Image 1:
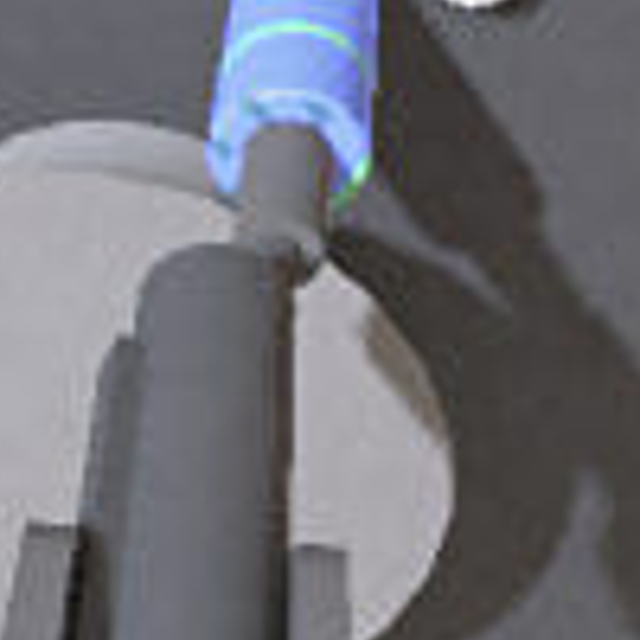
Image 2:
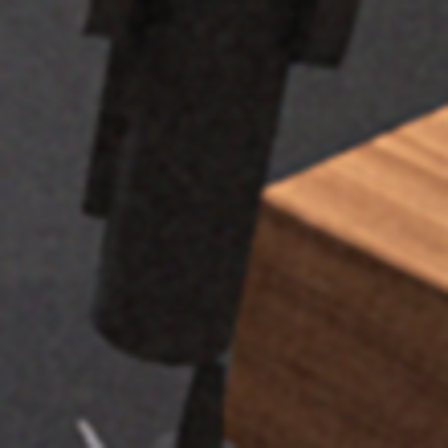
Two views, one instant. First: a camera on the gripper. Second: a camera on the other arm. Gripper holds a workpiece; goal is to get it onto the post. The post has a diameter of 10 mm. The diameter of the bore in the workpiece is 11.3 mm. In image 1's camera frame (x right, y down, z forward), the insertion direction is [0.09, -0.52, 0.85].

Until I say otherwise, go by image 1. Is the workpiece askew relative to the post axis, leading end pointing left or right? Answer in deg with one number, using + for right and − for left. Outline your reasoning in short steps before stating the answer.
Leading end at (216, 303)
30 mm back along its center line: (197, 560)
If it were straight, that would be at (178, 559)
The difference has a component of 19.2 px right
At about 13.09 px/mm, that's 19.2 / 13.09 = 1.5 mm
Its tail end leans asin(1.5 / 30) = 3° that way, so its leading end points left
Answer: -3
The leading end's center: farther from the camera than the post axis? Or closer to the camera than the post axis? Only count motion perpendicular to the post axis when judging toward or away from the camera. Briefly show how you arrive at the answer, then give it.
Image 1: leading end at (216, 303), post at (269, 326)
Image 2: leading end at (160, 327), post at (210, 367)
Let g be the gap along the axis, d the offset away from image 1's camera, and s the offset to the right in image 1
s ≈ -5.0 mm
In image 1 it looks -1.5 mm out along the axis: 0.66 g + 0.75 d + 0.02 s = -1.5
In image 2 it looks 2.9 mm out along the axis: 0.85 g - 0.53 d + 0.06 s = 2.9
Solving: g = 1.7 mm, d = -3.3 mm
Answer: closer
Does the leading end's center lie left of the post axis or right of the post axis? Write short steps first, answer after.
Leading end at (216, 303), post at (269, 326)
Gap along the axis ≈ 1.7 mm
Pushed straight on, it lands at (218, 291)
Its miss has a component of 55.0 px left
Scale that way ≈ 11.06 px/mm
Offset = 55.0 / 11.06 = 5.0 mm
Answer: left
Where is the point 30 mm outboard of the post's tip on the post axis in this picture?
(240, 581)
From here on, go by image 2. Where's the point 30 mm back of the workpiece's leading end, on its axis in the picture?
(213, 54)
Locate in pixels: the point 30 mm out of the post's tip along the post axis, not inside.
(250, 90)
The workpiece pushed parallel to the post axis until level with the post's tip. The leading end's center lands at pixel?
(158, 342)
